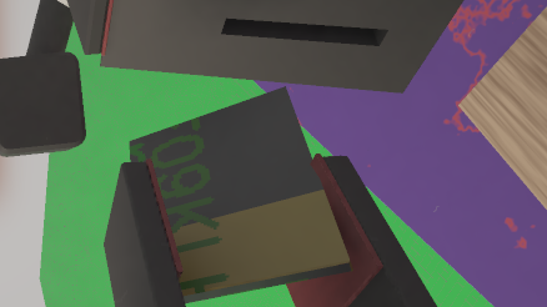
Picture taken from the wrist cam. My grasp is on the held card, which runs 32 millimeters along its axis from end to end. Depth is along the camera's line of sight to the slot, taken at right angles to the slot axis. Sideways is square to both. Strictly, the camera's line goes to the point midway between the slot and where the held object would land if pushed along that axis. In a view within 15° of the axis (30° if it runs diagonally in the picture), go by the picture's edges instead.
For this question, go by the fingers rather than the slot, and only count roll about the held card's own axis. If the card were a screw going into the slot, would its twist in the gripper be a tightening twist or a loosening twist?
It would be a loosening twist of 31.5 degrees.
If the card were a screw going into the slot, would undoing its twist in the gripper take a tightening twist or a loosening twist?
It would take a tightening twist of 31.5 degrees.
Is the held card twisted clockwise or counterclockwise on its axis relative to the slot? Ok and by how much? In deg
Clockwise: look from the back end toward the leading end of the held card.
Counterclockwise, 31.8°
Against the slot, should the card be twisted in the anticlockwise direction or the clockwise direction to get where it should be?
clockwise
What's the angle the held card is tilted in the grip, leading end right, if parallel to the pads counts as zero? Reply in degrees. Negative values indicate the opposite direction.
7.9
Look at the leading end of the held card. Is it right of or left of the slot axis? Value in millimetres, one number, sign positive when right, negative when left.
-16.0
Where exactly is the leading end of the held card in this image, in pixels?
(204,119)
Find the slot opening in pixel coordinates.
(301,32)
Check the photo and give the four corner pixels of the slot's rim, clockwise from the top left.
(226,18), (388,29), (379,46), (220,34)
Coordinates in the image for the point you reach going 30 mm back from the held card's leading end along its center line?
(235,275)
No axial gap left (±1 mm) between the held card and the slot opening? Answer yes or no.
No
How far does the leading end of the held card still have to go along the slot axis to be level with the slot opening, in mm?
19.7 mm
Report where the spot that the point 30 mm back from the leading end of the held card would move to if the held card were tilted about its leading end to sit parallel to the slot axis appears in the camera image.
(215,277)
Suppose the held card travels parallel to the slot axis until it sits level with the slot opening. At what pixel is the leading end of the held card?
(199,46)
